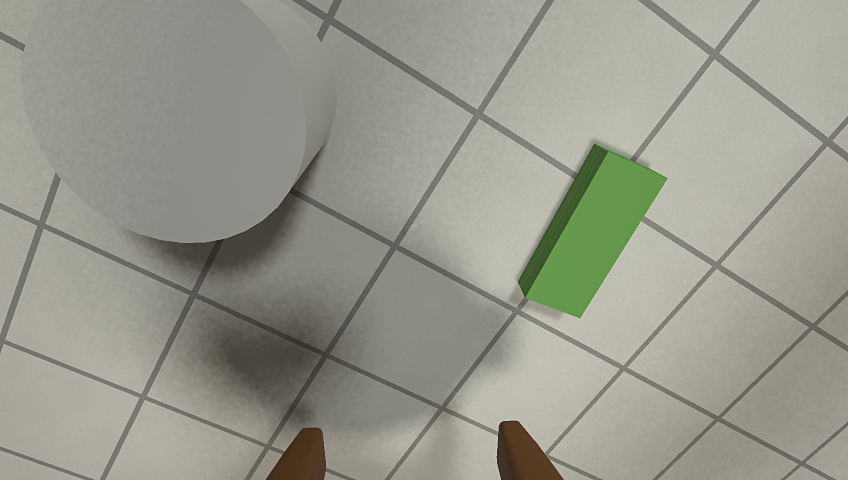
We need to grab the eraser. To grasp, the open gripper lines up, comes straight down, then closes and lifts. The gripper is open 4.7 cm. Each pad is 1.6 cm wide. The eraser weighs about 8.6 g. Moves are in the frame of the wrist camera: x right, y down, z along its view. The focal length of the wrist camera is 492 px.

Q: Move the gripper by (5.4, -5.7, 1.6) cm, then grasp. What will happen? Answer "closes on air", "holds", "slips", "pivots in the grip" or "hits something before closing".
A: holds

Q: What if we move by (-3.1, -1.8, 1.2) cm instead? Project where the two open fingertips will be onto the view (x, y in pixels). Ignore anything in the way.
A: (225, 368) and (385, 363)

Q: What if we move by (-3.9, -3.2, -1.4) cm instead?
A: (151, 339) and (347, 334)
